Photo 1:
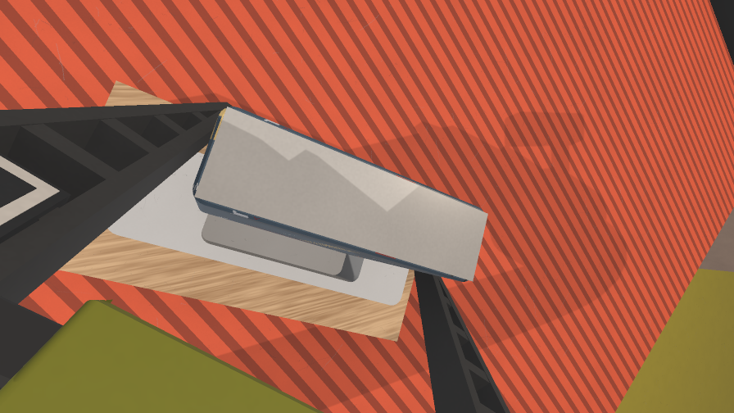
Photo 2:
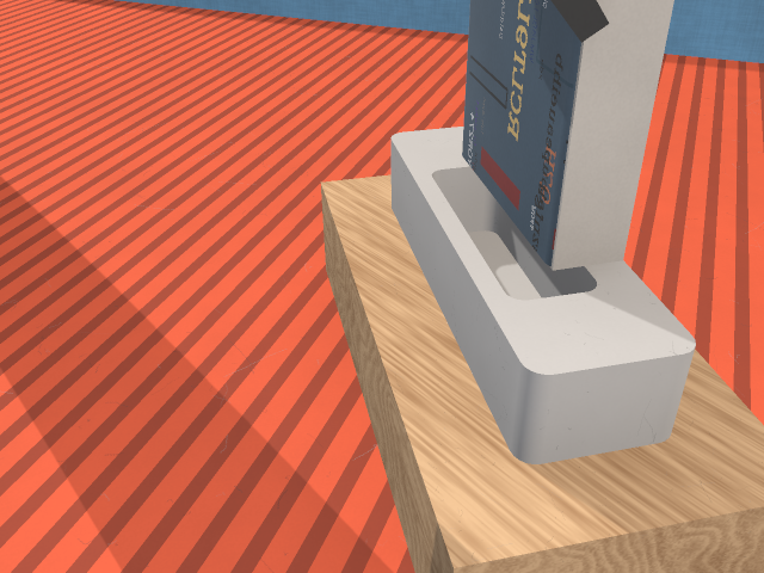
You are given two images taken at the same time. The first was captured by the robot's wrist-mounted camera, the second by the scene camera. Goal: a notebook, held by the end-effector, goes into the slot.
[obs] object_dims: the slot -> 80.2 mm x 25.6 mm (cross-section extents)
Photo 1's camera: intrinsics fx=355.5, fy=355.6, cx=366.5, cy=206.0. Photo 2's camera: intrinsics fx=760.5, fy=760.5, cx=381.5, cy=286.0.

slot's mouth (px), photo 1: (292, 239)
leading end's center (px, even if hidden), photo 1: (288, 212)
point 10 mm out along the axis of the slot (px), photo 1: (297, 240)
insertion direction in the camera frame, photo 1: [-0.42, 0.03, 0.91]
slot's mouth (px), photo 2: (504, 222)
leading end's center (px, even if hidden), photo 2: (532, 200)
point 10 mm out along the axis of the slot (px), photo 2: (507, 192)
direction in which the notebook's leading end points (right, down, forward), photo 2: [0.01, 0.83, 0.56]
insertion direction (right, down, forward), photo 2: [0.01, 0.83, 0.56]
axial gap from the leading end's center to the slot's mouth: 2.5 mm
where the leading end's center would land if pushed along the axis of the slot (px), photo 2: (531, 207)
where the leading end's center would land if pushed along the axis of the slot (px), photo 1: (287, 212)
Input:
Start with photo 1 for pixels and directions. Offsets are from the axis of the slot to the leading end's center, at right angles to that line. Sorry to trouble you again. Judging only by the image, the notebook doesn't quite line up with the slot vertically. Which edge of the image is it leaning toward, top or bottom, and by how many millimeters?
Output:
Top, 13.0 mm
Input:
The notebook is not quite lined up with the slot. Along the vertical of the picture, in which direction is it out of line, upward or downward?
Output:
Upward
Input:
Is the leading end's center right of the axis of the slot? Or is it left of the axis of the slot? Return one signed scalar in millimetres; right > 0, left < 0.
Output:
-2.9
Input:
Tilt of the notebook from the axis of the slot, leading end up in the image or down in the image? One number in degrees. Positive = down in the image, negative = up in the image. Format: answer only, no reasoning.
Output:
0
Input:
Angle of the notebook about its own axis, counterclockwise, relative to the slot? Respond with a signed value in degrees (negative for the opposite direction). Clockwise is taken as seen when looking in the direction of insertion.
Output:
+1
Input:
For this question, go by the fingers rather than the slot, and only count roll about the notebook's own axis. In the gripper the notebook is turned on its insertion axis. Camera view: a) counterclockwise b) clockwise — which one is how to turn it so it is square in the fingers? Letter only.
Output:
b
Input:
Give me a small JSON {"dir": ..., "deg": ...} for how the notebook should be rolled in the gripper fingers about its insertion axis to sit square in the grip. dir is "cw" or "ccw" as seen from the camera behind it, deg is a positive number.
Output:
{"dir": "cw", "deg": 18}
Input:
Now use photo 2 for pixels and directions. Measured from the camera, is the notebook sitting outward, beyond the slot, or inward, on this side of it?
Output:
Outward
